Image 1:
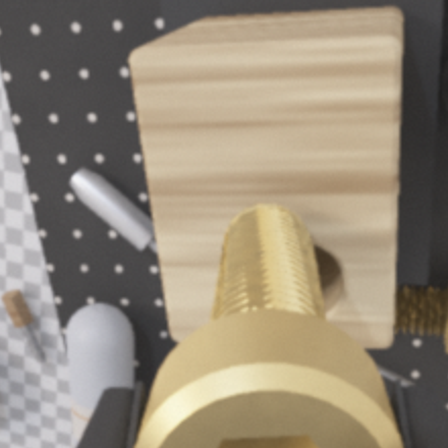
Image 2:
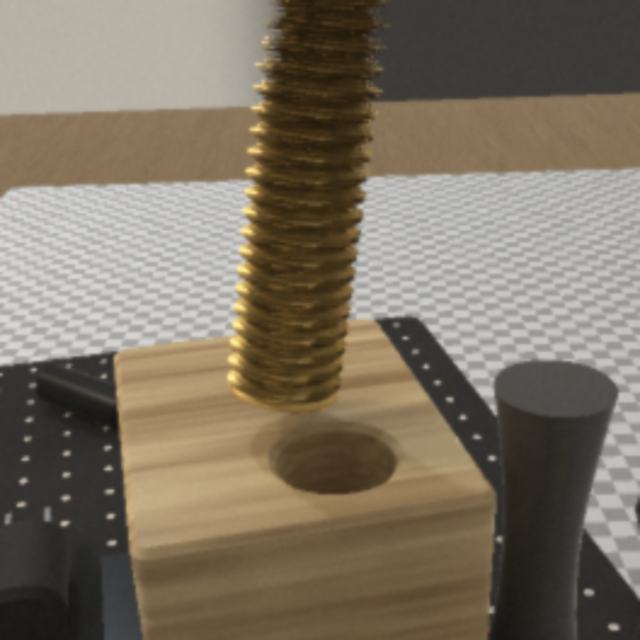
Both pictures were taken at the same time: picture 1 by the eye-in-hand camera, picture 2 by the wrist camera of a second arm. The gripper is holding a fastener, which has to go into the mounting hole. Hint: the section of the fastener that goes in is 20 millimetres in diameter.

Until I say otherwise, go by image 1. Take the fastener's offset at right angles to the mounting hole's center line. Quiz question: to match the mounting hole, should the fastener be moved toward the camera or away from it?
Away from it
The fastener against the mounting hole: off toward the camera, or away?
toward the camera
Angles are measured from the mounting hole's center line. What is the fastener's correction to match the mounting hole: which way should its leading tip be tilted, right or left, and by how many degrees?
Right, 7.9 degrees
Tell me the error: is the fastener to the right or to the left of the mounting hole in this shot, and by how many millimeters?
To the left, 10 millimeters
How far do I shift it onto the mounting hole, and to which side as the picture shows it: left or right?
10 mm to the right
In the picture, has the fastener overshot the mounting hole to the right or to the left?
It has overshot to the left.
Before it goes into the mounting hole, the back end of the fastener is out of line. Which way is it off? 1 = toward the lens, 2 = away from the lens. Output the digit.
1
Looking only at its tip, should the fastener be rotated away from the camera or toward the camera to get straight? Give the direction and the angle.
Toward the camera, 7.5°
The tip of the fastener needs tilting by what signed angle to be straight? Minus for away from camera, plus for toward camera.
+7.5°
